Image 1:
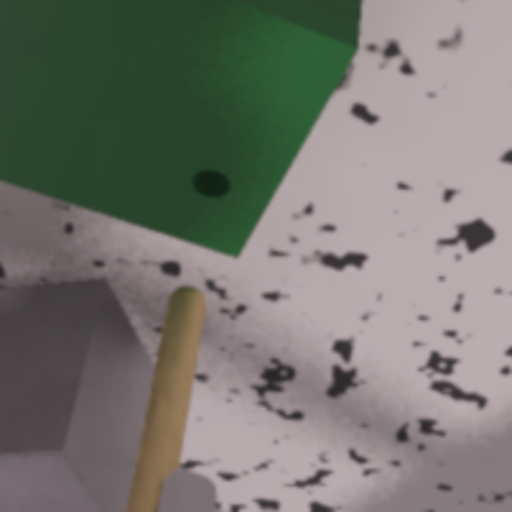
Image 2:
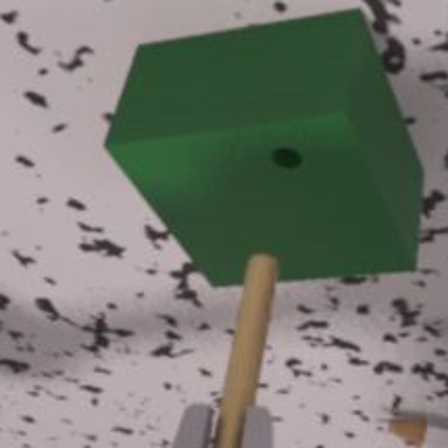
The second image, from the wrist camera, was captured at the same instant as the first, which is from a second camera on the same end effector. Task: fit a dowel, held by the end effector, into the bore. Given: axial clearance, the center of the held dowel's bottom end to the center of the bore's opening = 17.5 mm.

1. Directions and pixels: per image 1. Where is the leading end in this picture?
[189, 289]
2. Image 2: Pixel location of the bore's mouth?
[286, 158]
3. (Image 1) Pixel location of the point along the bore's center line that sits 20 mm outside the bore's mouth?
[187, 310]
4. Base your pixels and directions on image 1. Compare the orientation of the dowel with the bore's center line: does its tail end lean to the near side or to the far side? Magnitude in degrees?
1° to the far side
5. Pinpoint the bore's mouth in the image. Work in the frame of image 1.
[211, 184]
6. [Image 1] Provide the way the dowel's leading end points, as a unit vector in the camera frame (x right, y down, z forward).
[0.05, -0.77, 0.64]
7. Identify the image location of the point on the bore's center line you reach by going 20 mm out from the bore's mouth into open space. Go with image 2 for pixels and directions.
[264, 268]
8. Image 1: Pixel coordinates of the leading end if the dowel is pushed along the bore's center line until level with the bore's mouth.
[210, 180]
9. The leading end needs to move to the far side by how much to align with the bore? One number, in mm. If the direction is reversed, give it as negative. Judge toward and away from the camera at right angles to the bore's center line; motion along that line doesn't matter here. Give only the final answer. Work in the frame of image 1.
0.5
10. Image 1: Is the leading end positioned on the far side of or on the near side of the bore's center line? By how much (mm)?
0.5 mm to the near side
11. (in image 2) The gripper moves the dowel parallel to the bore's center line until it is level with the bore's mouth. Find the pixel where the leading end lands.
[284, 159]
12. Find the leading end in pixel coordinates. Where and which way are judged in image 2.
[265, 255]
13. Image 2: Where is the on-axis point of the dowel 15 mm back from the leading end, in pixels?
[247, 349]
